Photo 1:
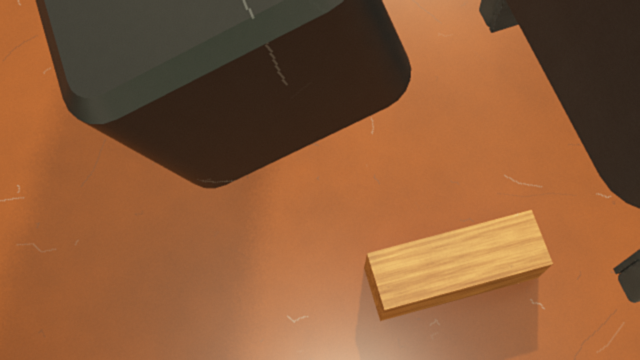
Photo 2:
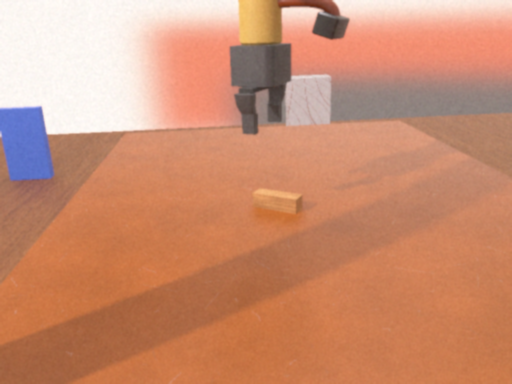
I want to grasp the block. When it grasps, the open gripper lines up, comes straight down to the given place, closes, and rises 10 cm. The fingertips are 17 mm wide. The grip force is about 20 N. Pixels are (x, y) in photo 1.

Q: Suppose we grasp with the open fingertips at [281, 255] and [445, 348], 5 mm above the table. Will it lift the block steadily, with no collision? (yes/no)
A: no
